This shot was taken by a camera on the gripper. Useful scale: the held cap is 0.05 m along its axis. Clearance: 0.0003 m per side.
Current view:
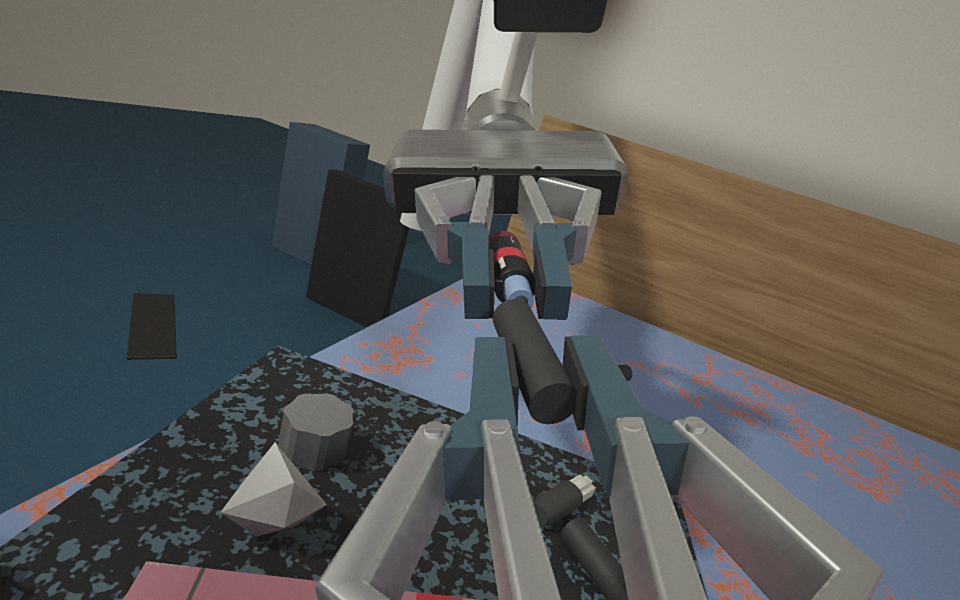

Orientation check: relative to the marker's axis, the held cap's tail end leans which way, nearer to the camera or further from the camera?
further
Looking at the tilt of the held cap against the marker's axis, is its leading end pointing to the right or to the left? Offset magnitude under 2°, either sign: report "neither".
left
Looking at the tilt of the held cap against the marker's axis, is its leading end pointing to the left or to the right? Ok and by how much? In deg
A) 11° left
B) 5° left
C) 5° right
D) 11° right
B
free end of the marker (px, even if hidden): [524, 312]
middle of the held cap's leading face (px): [511, 316]
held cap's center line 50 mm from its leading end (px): [553, 403]
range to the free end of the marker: 19.0 cm
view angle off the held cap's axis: 34°
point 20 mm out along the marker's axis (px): [533, 339]
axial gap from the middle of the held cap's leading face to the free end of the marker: 1.6 mm
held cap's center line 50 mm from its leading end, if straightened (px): [536, 398]
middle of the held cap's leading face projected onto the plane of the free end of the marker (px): [511, 314]
